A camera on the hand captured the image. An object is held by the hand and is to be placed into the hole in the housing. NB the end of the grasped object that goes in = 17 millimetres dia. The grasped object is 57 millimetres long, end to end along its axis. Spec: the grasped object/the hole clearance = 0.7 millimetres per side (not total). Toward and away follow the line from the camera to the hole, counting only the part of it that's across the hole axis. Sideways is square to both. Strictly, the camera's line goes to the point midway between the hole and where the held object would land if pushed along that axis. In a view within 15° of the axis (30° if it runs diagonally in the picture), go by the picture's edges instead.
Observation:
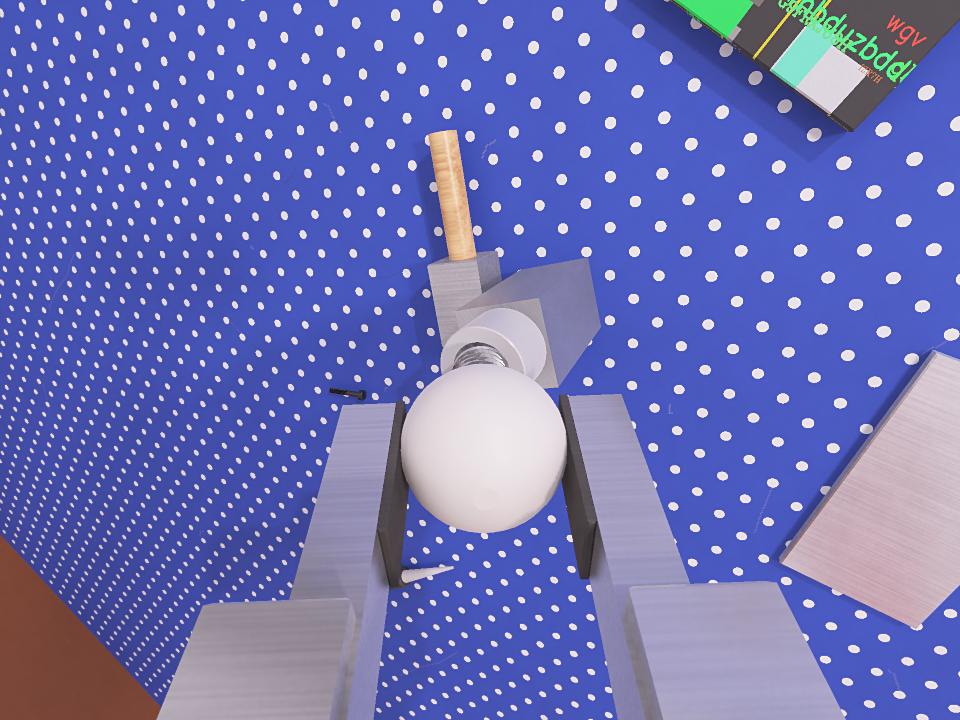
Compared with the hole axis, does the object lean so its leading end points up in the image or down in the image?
Up
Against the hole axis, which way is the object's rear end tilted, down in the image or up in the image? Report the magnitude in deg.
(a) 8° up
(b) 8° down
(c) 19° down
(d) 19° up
c
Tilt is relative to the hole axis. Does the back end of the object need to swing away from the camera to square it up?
Yes
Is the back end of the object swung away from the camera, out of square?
No
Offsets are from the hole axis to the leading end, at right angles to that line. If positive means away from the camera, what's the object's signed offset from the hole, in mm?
-3.5 mm
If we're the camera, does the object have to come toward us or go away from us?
away from us
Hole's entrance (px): (481, 371)
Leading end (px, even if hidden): (480, 371)
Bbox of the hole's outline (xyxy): [453, 342, 510, 399]
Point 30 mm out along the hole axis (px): (435, 414)
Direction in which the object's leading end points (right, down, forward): [-0.02, -0.42, 0.91]
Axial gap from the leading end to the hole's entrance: 5.7 mm
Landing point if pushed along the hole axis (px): (488, 364)
